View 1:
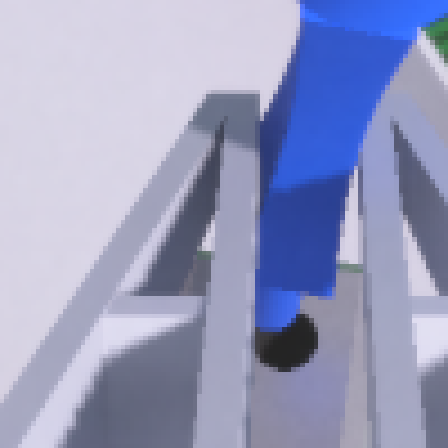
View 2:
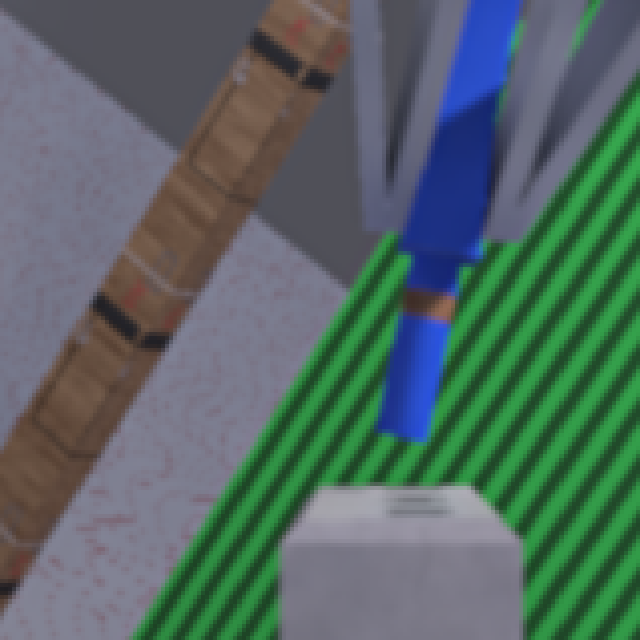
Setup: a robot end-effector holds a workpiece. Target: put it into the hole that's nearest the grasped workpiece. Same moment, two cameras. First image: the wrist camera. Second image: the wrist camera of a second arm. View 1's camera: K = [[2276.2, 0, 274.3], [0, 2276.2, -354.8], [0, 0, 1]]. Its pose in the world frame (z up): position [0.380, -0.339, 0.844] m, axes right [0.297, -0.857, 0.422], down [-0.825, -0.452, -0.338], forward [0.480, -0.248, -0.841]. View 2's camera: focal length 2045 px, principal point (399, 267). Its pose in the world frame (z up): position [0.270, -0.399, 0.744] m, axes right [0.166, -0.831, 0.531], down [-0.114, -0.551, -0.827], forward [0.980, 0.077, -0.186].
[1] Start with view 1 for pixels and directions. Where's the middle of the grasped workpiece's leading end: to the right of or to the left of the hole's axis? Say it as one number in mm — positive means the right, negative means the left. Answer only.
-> -0.6

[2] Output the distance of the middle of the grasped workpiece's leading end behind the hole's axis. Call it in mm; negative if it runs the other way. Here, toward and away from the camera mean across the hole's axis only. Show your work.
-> View 1: tip at (269, 302), hole at (285, 339)
View 2: tip at (400, 437), hole at (411, 489)
Let g be the gap along the axis, d the offset away from view 1's camera, and s the offset to the right in view 1
s ≈ -0.6 mm
In view 1 it looks 2.4 mm out along the axis: 0.43 g + 0.9 d = 2.4
In view 2 it looks 3.8 mm out along the axis: 1.0 g + 0.05 d + 0.02 s = 3.8
Solving: g = 3.8 mm, d = 0.9 mm
Final answer: 0.9

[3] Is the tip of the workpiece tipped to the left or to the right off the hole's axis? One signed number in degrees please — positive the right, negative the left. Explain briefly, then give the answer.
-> Tip at (269, 302)
30 mm back along its center line: (335, 65)
If it were straight, that would be at (222, 55)
The difference has a component of 108.6 px to the right
At about 18.27 px/mm, that's 108.6 / 18.27 = 5.9 mm
Its back end leans asin(5.9 / 30) = 11° that way, so its tip points to the left
Final answer: -11

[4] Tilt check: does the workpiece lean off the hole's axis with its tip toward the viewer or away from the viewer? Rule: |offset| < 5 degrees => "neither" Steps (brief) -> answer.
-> Tip at (269, 302)
30 mm back along its center line: (335, 65)
If it were straight, that would be at (222, 55)
The difference has a component of 25.5 px toward the viewer
At about 15.75 px/mm, that's 25.5 / 15.75 = 1.6 mm
Its back end leans asin(1.6 / 30) = 3° that way, so its tip points away from the viewer
Final answer: neither

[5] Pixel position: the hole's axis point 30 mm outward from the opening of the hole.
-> (242, 102)

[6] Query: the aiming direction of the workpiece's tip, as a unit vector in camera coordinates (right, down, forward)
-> [-0.12, 0.65, 0.75]

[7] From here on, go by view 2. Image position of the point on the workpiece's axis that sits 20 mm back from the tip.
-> (455, 171)

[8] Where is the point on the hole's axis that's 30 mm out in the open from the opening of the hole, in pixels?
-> (410, 80)

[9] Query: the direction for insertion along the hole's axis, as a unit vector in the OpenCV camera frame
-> [0.00, 1.00, -0.06]

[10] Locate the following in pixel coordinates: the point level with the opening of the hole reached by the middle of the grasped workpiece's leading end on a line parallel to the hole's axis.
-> (400, 489)

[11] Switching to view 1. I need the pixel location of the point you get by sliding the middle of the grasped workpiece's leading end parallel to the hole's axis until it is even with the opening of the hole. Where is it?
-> (274, 328)

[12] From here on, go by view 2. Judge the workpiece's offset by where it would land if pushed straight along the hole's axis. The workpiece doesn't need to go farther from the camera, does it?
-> No, it doesn't.

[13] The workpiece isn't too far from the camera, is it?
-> Yes, it is.
